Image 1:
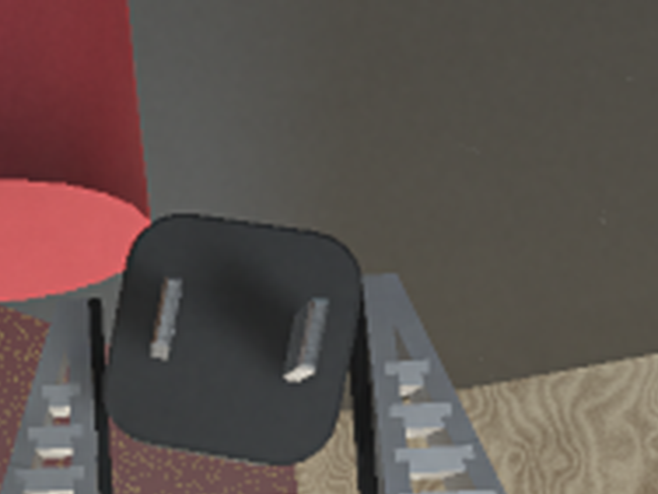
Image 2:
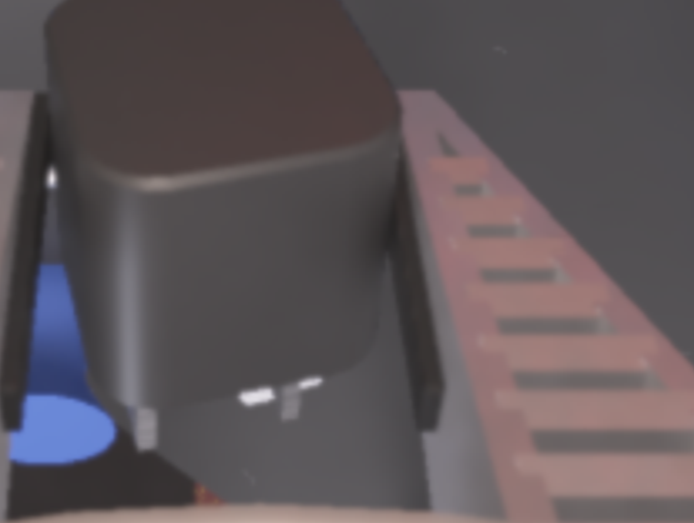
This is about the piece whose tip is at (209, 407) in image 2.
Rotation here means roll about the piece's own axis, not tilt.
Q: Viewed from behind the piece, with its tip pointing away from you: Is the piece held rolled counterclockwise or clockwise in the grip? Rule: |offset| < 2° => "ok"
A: counterclockwise
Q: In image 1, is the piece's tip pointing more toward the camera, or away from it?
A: toward
